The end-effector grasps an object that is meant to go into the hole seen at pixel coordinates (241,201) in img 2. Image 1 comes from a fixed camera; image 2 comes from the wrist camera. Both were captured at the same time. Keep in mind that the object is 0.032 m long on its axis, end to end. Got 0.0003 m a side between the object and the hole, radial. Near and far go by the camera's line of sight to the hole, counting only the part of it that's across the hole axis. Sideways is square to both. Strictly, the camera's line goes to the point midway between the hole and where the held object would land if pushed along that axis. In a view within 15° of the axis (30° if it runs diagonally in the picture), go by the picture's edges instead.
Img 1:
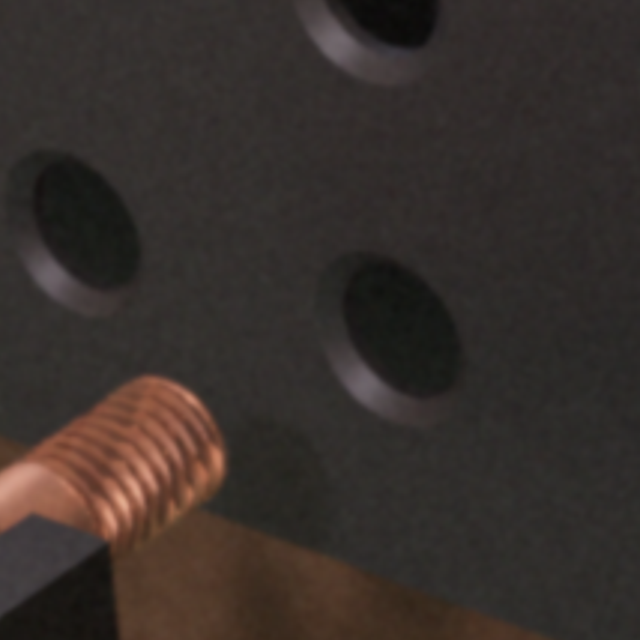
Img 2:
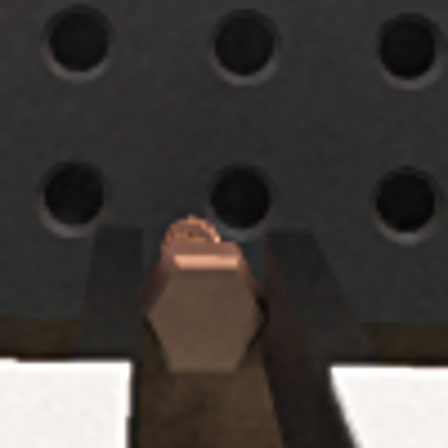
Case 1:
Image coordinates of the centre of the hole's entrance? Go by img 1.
(389, 339)
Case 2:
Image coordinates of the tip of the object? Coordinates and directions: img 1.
(174, 436)
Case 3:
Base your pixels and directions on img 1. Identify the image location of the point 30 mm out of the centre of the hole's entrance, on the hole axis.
(110, 531)
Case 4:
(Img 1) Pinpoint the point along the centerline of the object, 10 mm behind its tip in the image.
(83, 501)
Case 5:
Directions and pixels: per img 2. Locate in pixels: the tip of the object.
(191, 247)
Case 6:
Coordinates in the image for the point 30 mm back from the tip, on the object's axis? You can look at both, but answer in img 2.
(205, 312)
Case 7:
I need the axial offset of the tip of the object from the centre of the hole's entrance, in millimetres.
13.1 mm
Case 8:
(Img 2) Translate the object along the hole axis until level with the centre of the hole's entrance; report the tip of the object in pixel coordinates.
(188, 225)
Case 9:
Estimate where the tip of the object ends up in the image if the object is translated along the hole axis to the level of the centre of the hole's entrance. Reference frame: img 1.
(292, 356)
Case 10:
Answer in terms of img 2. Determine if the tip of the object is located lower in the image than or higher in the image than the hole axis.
Lower
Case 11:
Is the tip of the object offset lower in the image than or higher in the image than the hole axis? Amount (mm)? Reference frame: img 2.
Lower, 3.9 mm
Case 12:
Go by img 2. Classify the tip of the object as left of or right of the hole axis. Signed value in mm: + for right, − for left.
-9.2
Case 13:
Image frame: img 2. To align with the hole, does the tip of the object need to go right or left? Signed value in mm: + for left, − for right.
-9.2
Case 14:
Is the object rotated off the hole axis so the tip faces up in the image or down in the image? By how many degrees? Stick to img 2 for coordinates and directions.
Up, 0.2°
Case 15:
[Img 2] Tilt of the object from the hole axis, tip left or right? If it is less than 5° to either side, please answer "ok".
ok
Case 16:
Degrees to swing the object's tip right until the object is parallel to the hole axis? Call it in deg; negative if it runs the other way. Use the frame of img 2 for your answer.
1.5
